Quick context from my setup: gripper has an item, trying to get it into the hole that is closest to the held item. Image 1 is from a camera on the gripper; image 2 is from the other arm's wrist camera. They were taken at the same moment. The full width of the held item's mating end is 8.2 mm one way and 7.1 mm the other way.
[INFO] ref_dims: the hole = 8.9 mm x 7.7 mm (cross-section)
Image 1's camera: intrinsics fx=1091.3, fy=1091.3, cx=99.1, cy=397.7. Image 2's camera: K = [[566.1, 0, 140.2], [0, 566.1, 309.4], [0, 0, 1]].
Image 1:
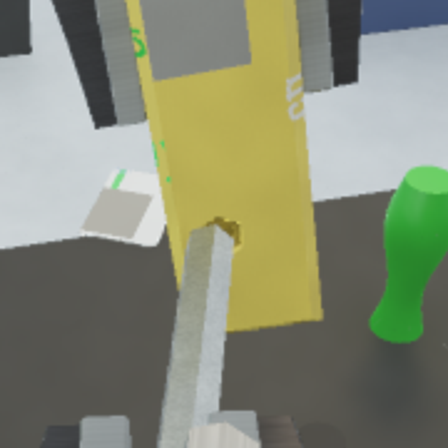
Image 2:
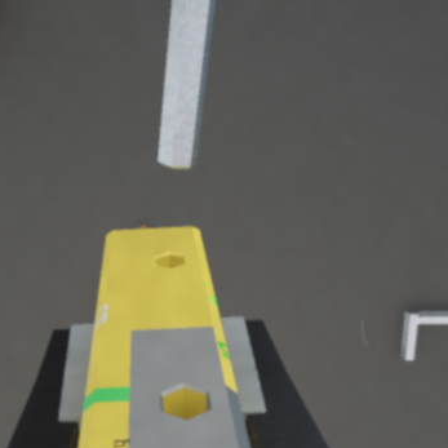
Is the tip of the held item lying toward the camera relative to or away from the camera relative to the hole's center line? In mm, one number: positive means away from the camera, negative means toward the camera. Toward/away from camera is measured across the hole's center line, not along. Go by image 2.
-17.7
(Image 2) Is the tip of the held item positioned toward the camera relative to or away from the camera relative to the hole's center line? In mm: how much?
toward, 17.7 mm
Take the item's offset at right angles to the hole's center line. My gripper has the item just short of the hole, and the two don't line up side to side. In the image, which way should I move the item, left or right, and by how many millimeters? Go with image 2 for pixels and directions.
Left, 2.2 mm
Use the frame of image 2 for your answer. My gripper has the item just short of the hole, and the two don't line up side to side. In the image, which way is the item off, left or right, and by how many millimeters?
Right, 2.2 mm
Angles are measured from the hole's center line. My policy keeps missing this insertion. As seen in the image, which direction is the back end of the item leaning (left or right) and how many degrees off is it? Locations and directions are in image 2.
Right, 7 degrees
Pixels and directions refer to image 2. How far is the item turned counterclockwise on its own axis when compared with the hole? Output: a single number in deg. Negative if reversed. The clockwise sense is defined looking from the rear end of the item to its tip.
-22
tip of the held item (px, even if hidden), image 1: (209, 243)
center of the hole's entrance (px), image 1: (220, 238)
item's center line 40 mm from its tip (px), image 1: (190, 405)
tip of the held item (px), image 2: (176, 164)
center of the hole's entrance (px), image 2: (170, 259)
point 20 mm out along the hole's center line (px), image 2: (167, 186)
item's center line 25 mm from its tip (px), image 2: (190, 32)
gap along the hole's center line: 30.5 mm
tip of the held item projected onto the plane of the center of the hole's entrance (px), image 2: (179, 291)
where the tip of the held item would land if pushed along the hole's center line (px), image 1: (200, 158)
